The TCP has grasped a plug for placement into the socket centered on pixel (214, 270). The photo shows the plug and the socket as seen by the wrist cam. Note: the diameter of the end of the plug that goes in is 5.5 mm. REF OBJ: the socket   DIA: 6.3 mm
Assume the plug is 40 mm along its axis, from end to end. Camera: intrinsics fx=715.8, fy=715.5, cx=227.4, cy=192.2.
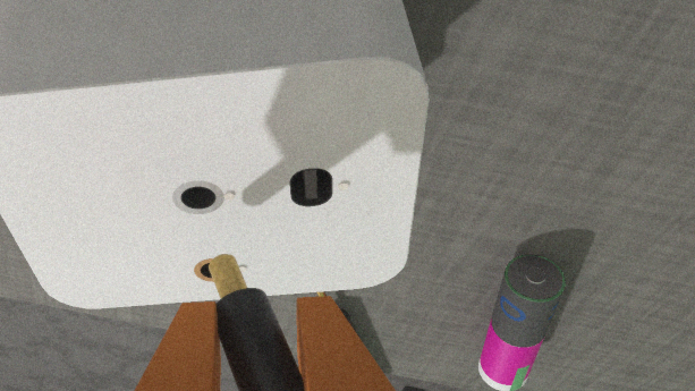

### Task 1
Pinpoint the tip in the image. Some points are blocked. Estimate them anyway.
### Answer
[220, 260]
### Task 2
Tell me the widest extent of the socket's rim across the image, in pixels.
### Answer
29 px
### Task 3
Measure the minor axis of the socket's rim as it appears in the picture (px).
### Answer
16 px
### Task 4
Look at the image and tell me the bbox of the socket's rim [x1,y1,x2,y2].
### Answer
[200, 261, 229, 278]
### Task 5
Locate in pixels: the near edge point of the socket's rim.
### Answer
[214, 261]
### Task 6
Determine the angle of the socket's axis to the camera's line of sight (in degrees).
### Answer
56°
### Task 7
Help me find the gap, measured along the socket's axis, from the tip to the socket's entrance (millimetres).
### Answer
7.7 mm
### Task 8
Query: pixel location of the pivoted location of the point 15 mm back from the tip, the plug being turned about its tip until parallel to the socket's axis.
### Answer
[221, 328]
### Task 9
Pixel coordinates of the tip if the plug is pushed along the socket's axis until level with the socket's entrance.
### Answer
[220, 228]
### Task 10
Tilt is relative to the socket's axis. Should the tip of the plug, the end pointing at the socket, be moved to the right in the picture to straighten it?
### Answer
Yes
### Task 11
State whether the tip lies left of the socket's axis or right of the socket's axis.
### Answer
Right
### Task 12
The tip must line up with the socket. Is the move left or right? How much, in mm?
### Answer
Left, 1.3 mm
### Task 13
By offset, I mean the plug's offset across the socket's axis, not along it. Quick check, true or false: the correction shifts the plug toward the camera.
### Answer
False
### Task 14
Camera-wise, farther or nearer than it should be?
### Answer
Nearer
